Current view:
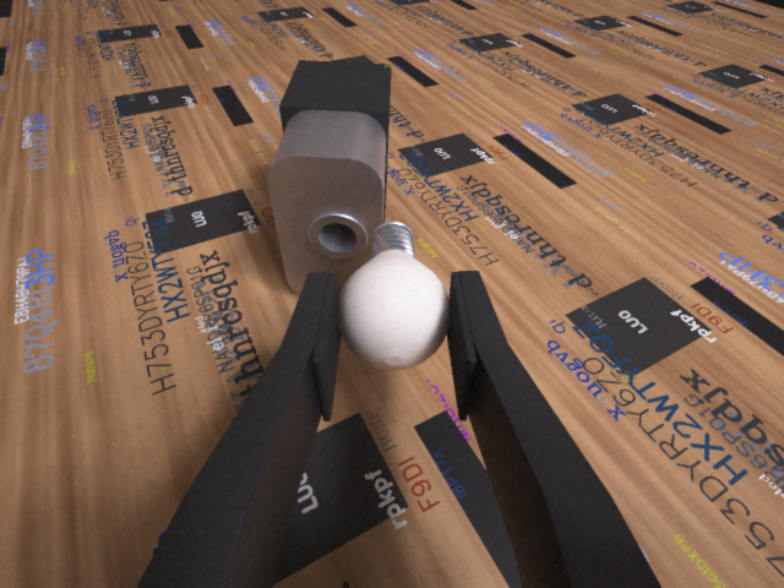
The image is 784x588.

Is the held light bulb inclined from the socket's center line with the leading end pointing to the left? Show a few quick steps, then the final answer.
Leading end at [392, 236]
30 mm back along its center line: [393, 306]
If it were straight, that would be at [390, 306]
The difference has a component of 3.0 px to the right
At about 3.51 px/mm, that's 3.0 / 3.51 = 0.9 mm
Its tail end leans asin(0.9 / 30) = 2° that way, so its leading end points to the left
Final answer: yes
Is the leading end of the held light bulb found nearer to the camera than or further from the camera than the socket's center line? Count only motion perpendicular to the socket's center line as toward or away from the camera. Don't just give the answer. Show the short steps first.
Leading end at [392, 236], socket at [337, 238]
Gap along the axis ≈ 12.7 mm
Pushed straight in, it lands at [393, 212]
Its miss has a component of 31.6 px nearer to the camera
Scale that way ≈ 2.14 px/mm
Offset = 31.6 / 2.14 = 14.8 mm
Final answer: nearer
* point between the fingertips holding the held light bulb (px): [393, 302]
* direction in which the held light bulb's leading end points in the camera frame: [0.01, -0.75, 0.67]
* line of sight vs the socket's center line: 42 degrees
